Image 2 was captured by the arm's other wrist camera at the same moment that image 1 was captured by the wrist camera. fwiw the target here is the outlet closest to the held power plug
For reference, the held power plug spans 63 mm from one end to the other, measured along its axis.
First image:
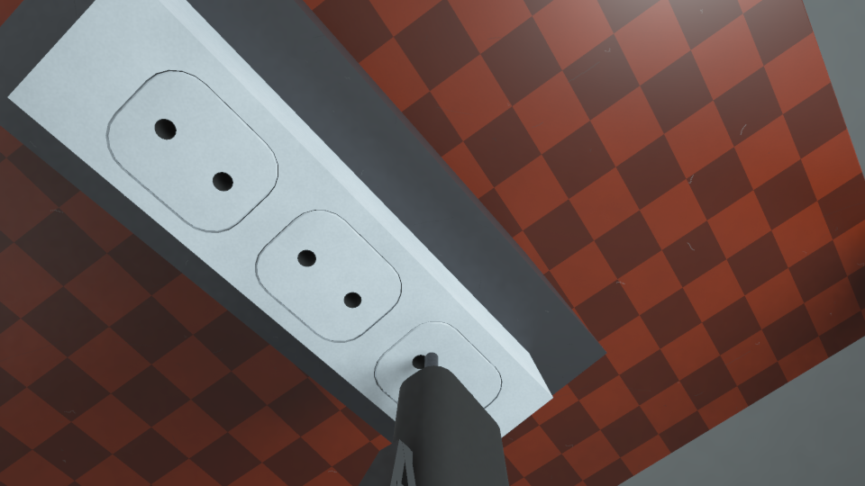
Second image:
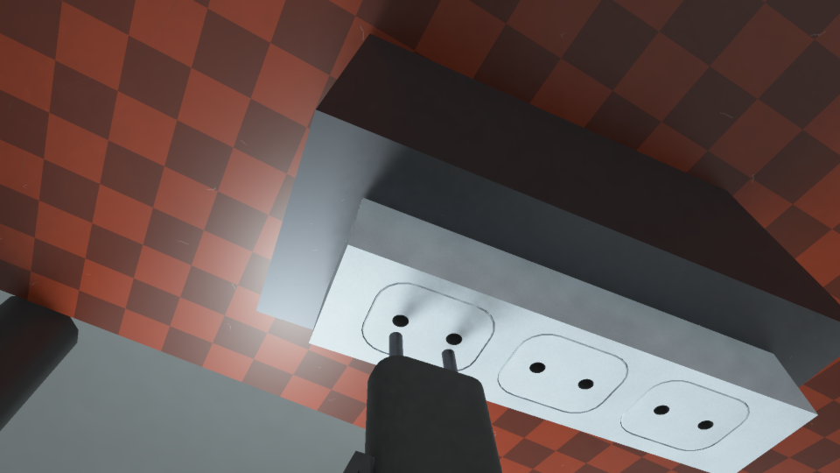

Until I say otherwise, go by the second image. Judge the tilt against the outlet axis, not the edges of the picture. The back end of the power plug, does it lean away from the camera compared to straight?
No
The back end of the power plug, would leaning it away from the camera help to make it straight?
Yes
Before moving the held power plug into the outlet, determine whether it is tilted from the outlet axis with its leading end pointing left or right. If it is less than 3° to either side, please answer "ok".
Left
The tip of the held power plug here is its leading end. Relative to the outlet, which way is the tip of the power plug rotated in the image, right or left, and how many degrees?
Left, 7 degrees
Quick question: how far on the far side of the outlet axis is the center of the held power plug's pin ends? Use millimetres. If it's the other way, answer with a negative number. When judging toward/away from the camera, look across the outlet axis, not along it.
4
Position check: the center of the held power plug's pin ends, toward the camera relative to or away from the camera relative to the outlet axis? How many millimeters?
Away, 4 mm
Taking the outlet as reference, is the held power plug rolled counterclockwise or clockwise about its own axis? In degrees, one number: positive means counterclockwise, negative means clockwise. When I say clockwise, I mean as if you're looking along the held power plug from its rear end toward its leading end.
-3
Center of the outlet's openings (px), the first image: [439, 379]
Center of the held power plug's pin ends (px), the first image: [449, 377]
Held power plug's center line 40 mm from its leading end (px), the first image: [451, 470]
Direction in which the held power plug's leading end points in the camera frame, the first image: [0.02, -0.33, 0.94]
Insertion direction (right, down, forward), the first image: [-0.11, -0.33, 0.94]
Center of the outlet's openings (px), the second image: [427, 330]
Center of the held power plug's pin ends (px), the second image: [422, 344]
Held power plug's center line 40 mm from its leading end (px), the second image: [432, 452]
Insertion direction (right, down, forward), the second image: [0.06, -0.55, 0.83]
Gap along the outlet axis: 3 mm
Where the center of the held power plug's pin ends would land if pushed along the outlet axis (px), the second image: [422, 337]
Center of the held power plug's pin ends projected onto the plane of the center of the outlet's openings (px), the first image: [448, 372]
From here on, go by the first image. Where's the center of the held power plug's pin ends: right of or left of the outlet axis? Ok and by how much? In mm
Right, 3 mm
